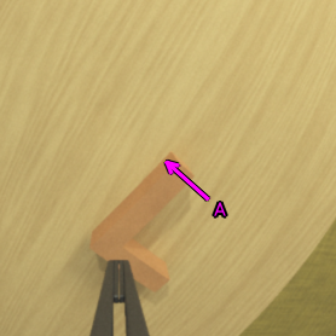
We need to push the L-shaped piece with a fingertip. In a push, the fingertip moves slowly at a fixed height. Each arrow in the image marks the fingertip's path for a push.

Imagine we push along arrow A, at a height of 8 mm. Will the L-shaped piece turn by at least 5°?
Yes.
